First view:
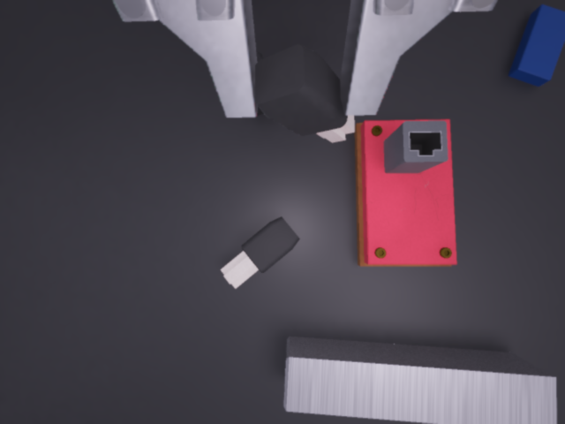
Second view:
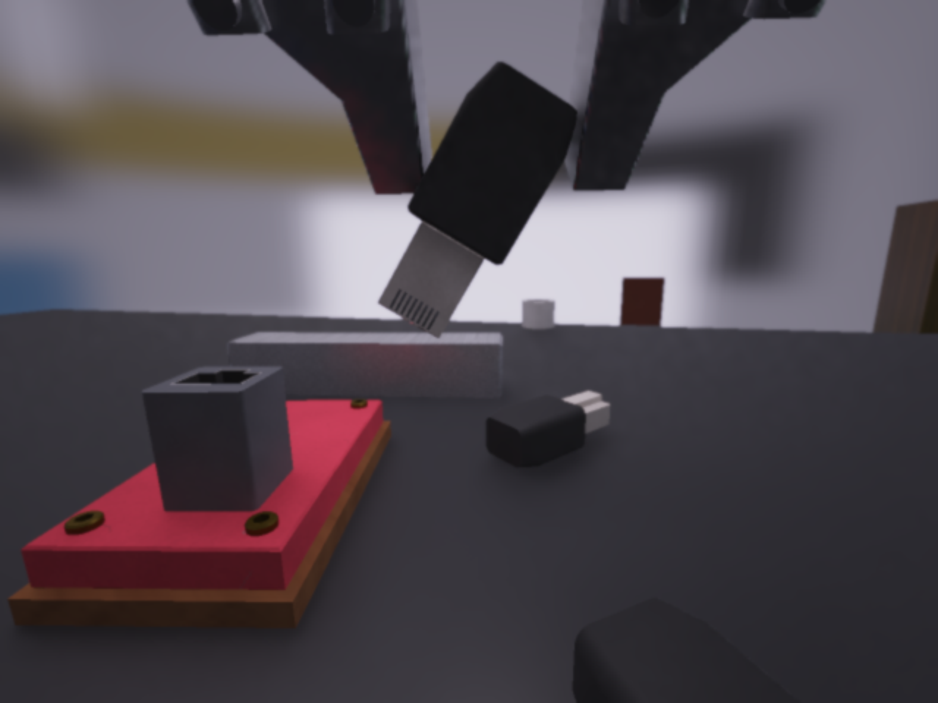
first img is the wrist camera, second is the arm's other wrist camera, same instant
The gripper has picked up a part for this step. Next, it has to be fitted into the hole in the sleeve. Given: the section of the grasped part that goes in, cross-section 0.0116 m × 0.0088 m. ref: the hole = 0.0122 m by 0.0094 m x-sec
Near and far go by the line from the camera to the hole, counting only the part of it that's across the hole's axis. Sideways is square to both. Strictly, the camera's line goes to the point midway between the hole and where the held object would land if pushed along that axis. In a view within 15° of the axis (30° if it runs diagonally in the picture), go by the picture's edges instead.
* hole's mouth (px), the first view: (425, 141)
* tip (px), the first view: (338, 126)
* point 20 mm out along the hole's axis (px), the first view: (457, 120)
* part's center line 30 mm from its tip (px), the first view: (297, 92)
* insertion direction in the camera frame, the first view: [0.03, 0.07, 1.00]
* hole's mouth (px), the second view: (218, 378)
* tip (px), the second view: (410, 319)
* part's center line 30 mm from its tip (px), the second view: (502, 156)
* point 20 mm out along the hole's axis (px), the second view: (202, 267)
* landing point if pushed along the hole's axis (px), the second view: (413, 380)
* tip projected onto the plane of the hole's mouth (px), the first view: (333, 137)
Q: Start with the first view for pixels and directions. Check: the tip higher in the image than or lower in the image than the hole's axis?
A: higher
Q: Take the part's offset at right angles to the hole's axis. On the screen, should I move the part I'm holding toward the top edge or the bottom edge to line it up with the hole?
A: bottom
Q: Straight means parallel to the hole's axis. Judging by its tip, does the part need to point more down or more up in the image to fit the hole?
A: down
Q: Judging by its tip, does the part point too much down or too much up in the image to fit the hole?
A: up
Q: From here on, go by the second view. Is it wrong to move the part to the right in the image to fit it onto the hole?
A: Yes
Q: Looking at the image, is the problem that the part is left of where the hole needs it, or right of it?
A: It's right of it.
